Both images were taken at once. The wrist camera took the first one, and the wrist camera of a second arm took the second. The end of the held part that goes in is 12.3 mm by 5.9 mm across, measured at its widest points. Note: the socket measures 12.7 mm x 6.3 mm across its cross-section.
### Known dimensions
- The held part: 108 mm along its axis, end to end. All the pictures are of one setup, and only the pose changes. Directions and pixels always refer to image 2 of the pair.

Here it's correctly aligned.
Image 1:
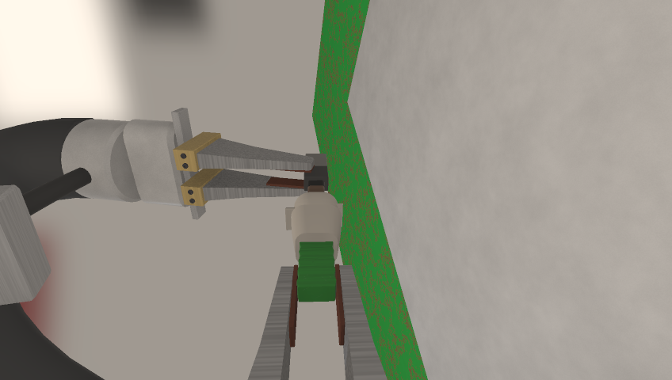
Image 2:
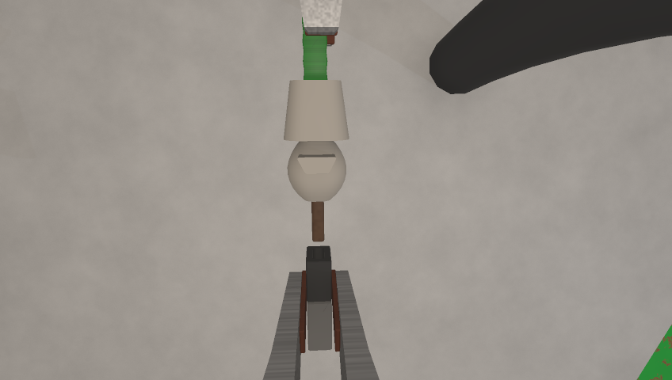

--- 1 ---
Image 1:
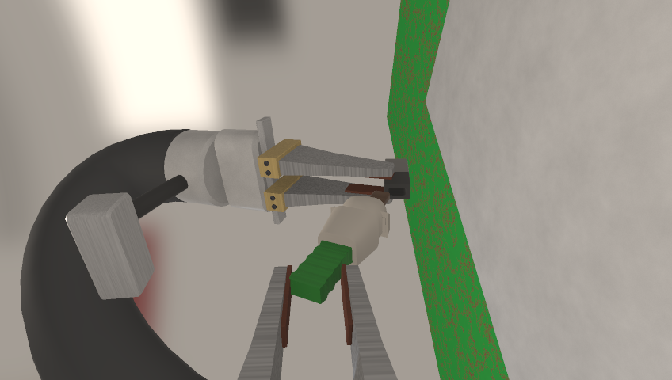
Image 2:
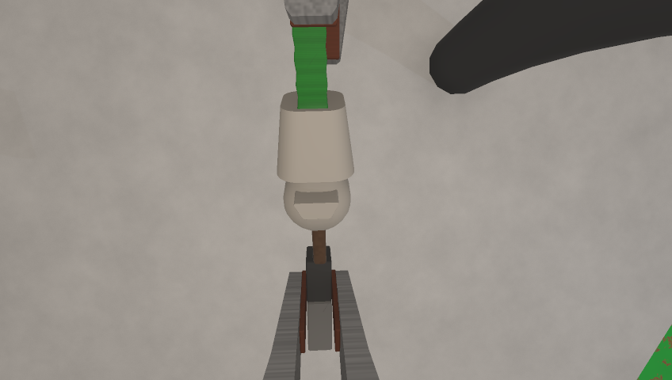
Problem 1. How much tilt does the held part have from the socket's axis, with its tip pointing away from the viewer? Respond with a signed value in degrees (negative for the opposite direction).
18
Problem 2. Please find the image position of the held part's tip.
(320, 255)
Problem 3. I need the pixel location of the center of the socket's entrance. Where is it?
(318, 253)
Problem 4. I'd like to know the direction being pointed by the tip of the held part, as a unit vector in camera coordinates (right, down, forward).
[0.01, 0.84, 0.54]

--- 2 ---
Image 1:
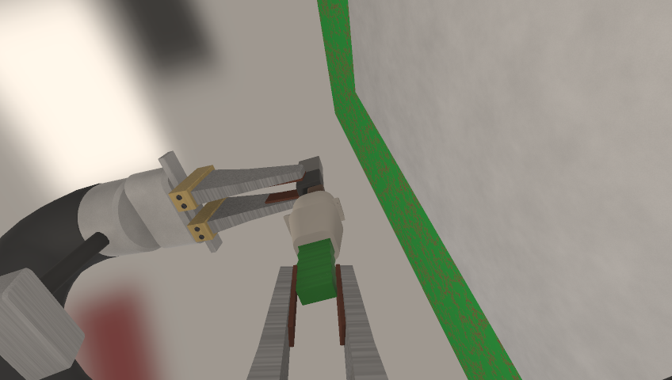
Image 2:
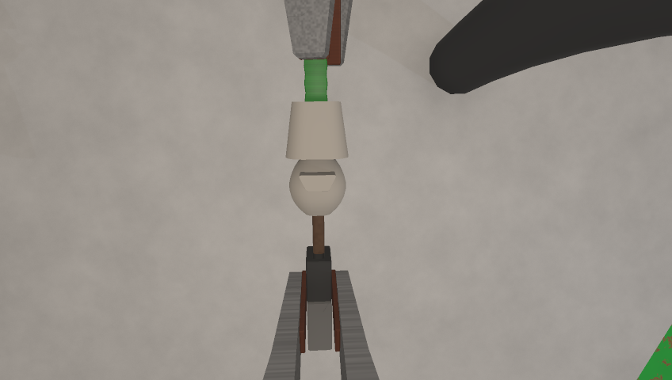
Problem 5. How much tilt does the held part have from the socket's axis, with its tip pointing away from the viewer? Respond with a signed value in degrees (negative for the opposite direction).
0
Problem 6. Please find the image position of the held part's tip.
(318, 249)
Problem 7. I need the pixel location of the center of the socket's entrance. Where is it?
(318, 253)
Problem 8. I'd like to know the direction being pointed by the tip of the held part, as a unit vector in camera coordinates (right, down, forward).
[0.00, 0.97, 0.25]

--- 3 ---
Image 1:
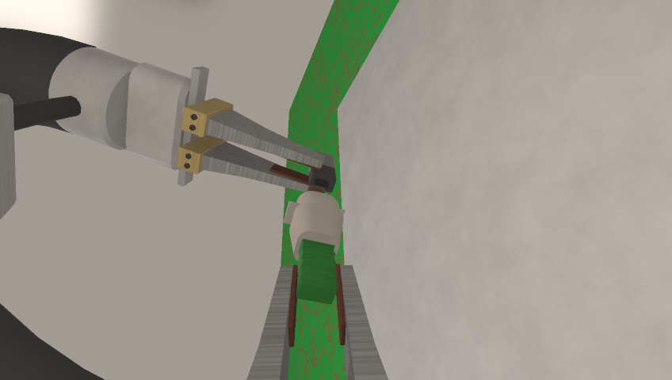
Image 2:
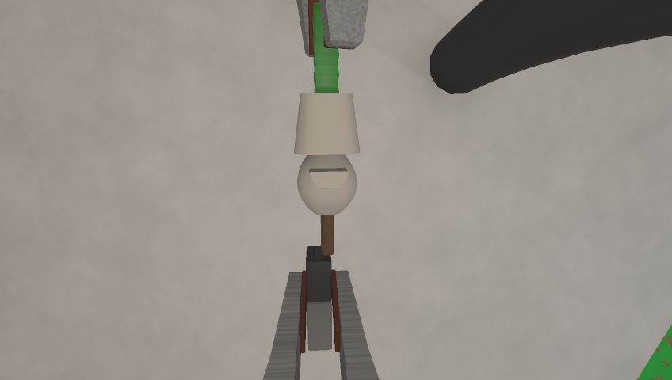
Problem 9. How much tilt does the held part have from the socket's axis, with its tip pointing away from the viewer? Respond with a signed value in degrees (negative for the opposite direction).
0
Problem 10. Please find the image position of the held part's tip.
(327, 250)
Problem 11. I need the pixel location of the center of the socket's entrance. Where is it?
(318, 253)
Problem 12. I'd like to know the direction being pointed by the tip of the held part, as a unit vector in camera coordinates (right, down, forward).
[0.00, 0.97, 0.25]

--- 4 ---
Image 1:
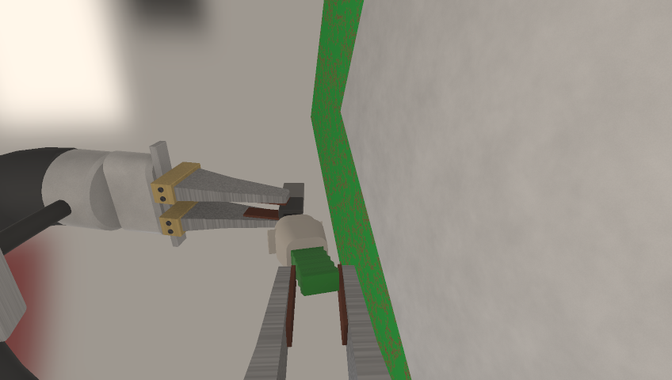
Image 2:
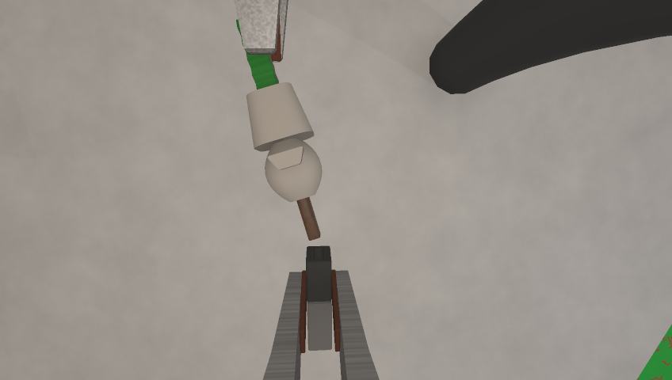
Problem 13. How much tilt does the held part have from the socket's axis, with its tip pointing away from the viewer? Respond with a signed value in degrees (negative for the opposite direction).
-12
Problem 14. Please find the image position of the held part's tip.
(315, 237)
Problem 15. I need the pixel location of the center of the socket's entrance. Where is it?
(318, 253)
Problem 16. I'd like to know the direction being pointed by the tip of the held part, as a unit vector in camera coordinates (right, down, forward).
[0.29, 0.96, 0.05]

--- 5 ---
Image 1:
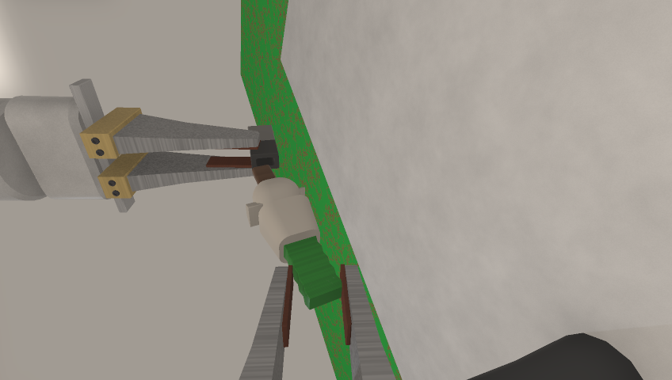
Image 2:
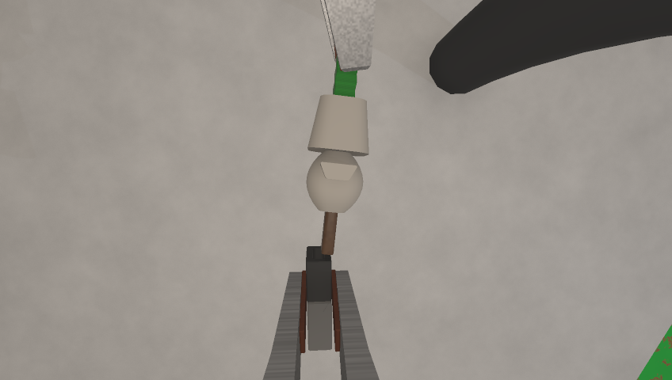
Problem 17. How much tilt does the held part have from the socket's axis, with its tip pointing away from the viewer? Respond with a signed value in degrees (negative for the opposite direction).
-12
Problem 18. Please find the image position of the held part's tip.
(326, 251)
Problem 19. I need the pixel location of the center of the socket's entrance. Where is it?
(318, 253)
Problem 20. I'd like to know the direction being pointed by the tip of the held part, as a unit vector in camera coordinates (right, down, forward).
[-0.10, 0.99, 0.04]
